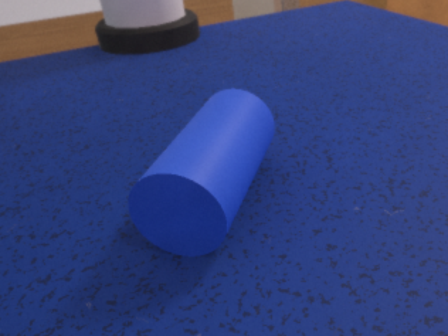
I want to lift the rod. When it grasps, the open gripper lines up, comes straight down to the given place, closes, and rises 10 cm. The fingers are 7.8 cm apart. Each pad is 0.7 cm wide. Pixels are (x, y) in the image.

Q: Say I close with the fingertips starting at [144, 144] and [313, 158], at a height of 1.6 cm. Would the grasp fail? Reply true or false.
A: false
